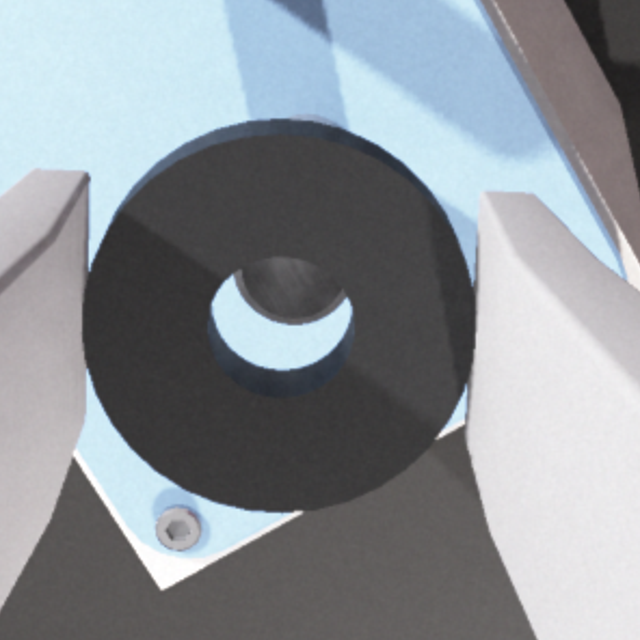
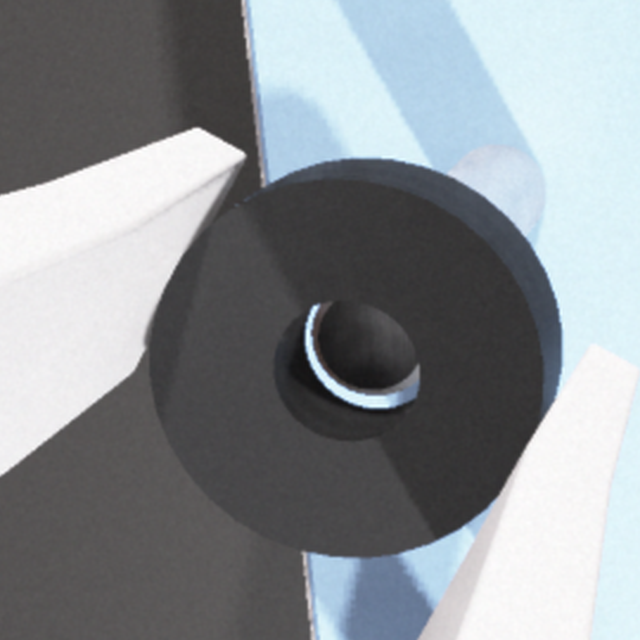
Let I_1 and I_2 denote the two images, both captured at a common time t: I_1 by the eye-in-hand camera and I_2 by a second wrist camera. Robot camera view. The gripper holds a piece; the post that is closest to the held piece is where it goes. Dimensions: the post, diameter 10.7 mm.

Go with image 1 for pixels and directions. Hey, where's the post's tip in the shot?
(294, 268)
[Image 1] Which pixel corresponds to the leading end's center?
(282, 302)
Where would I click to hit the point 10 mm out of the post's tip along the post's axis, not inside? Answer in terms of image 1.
(290, 295)
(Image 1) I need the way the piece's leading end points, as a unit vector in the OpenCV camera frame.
[-0.11, -0.24, 0.96]
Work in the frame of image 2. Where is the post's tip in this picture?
(370, 339)
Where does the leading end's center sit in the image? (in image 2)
(375, 340)
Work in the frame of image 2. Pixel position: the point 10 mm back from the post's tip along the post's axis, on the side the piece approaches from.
(338, 377)
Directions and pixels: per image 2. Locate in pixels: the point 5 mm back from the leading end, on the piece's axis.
(358, 358)
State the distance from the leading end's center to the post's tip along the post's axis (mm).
4.6 mm
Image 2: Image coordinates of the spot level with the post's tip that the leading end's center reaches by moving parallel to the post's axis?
(389, 324)
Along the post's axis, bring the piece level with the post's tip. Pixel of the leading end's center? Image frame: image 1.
(284, 290)
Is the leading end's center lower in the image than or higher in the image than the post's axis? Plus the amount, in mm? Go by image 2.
Higher, 1.3 mm
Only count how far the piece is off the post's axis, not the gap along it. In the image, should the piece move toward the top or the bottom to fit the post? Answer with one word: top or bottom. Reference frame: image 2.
bottom
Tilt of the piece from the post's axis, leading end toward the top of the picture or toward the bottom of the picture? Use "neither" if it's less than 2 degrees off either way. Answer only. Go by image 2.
neither
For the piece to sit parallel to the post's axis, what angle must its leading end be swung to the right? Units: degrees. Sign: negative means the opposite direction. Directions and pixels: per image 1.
1
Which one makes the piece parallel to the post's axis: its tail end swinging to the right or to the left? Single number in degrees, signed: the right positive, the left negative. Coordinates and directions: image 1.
-1
